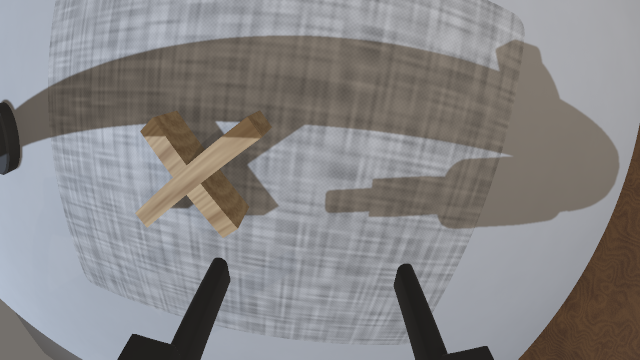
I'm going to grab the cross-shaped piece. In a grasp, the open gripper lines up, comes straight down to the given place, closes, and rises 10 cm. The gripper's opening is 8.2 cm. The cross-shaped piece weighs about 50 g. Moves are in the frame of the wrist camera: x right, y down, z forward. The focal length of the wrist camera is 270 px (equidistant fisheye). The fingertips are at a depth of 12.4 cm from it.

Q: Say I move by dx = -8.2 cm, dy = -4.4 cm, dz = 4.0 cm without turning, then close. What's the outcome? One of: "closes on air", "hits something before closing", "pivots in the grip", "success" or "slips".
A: success

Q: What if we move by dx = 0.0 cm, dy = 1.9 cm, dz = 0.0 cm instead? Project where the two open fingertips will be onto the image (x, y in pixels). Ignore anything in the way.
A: (232, 305) and (392, 310)

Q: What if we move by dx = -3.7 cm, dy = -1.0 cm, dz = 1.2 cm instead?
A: (175, 241) and (319, 252)

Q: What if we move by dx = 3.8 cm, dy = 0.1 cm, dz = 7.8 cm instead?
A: (310, 241) and (414, 241)

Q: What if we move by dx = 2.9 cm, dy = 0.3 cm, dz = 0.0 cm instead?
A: (285, 279) and (446, 276)
